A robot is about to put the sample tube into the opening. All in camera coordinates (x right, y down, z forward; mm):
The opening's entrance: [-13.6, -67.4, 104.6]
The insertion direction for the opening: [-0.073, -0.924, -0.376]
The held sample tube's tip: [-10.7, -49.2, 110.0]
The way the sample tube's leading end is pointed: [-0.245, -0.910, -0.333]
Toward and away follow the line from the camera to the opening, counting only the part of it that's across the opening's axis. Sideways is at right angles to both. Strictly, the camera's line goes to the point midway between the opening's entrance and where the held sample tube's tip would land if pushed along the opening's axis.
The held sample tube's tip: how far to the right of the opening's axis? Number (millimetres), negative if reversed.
1.3
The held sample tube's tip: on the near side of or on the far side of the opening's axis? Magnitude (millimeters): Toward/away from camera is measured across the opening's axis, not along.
Near side, 2.0 mm
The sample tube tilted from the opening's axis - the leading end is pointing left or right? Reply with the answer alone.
Left
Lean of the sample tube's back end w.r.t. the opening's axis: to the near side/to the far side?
Near side
